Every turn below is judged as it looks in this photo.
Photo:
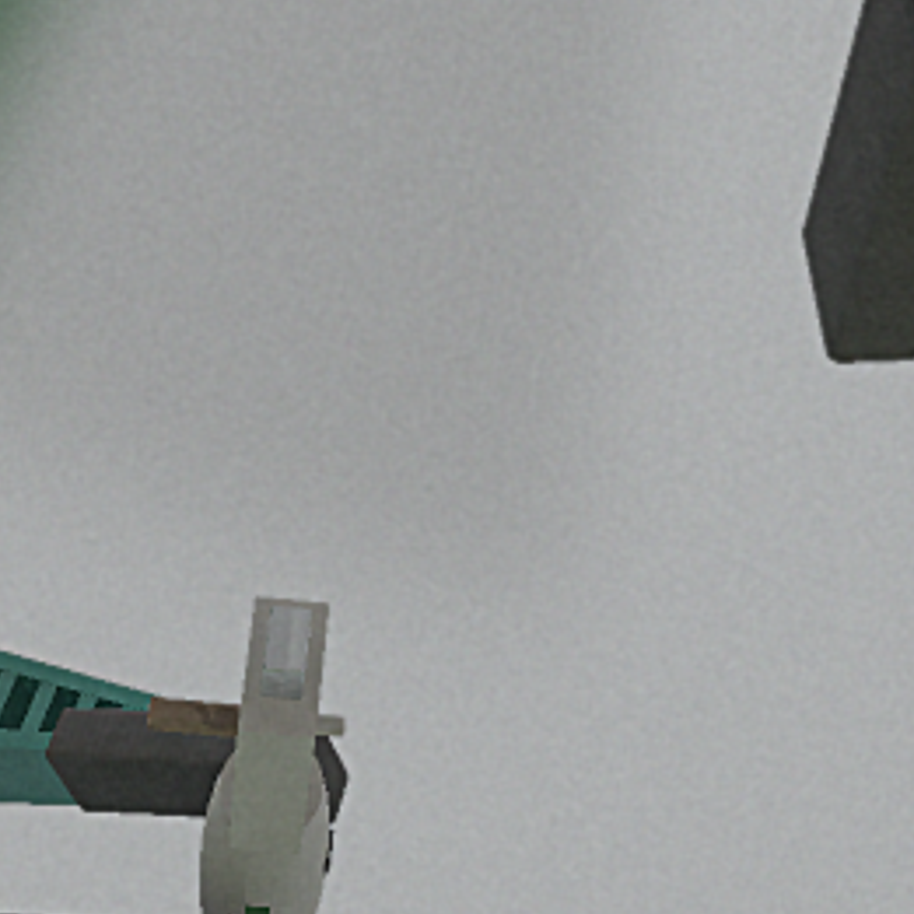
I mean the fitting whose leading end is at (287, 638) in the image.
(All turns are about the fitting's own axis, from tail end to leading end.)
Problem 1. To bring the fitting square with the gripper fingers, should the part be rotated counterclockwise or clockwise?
clockwise
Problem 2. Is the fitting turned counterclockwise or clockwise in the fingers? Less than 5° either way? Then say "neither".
counterclockwise
